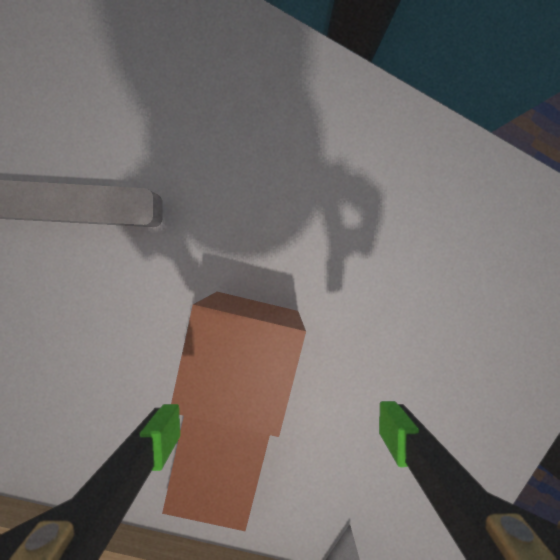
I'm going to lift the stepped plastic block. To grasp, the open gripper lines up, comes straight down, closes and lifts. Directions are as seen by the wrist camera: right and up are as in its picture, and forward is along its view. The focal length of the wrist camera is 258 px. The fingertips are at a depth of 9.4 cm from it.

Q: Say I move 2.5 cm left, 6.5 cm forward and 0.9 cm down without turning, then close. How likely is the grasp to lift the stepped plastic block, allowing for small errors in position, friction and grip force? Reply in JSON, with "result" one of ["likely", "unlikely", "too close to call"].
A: {"result": "likely"}
